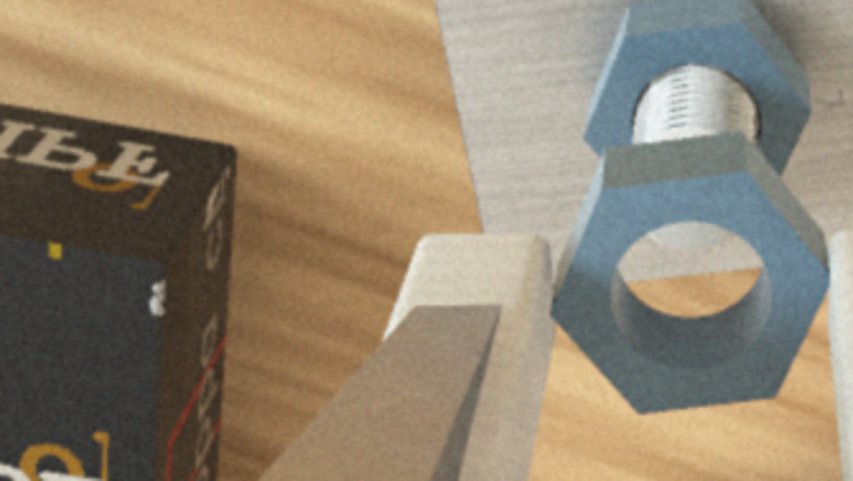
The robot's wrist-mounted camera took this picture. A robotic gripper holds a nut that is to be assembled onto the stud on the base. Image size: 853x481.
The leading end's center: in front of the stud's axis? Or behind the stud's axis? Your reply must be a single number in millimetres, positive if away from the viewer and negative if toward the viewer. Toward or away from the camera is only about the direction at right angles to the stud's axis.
0
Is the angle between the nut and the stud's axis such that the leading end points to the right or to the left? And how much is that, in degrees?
2° left
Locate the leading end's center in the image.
(690, 248)
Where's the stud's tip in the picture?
(693, 194)
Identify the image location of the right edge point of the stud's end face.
(758, 198)
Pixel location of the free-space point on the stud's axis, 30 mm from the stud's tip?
(681, 401)
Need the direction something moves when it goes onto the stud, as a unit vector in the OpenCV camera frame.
[0.00, -0.49, 0.87]
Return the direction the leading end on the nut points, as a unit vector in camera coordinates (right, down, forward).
[-0.03, -0.44, 0.90]
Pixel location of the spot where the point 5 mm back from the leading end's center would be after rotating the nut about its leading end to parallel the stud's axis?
(688, 280)
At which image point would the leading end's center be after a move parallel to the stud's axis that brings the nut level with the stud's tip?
(693, 194)
